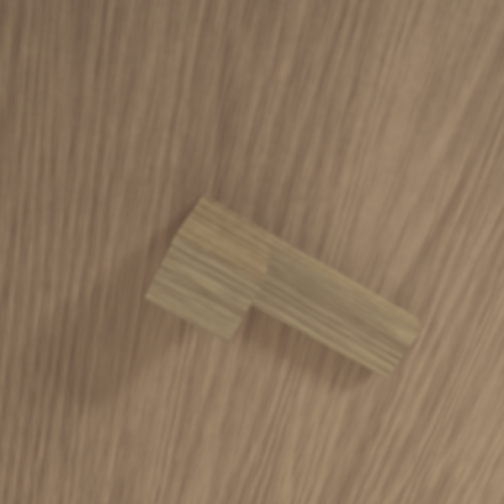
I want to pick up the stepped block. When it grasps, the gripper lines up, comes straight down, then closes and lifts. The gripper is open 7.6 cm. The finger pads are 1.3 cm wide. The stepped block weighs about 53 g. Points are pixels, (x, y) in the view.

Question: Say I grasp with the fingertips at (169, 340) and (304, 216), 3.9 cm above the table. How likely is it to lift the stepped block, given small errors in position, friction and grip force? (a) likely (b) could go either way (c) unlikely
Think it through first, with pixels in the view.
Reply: Way in: clear.
The fingers overlap it by 2.0 cm from their tips.
Width at the pads: 3.1 cm
Once gripped, the pads press on it about 5° from head-on.
Weight: about 53 g
Center of mass: (259, 280), 0.9 cm horizontally from the middle of where it's gripped
The pads can hold that.
Answer: a
